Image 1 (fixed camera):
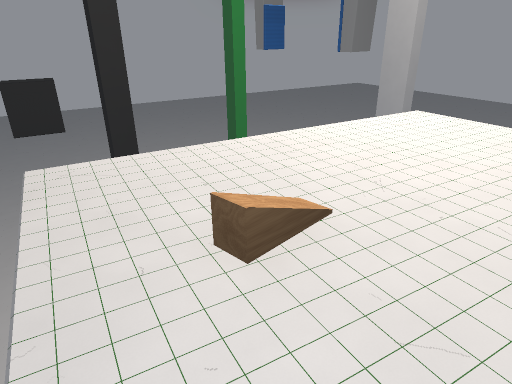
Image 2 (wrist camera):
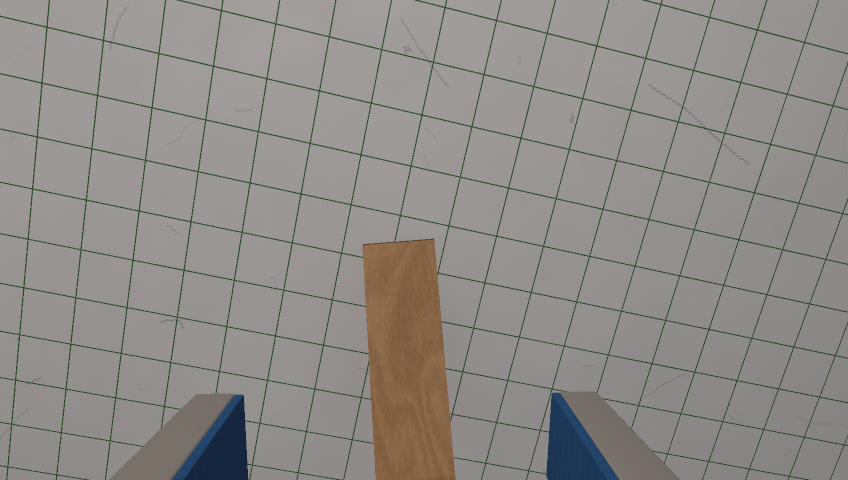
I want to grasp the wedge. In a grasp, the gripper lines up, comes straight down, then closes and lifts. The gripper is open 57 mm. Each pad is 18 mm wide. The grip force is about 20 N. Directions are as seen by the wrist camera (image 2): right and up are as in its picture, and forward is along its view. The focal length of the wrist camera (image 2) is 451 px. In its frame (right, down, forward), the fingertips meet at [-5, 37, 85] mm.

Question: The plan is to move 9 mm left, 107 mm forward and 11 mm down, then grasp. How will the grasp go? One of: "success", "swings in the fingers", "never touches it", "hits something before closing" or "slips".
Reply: success

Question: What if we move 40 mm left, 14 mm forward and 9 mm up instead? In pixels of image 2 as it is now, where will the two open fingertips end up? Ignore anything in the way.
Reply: [85, 368] and [349, 367]
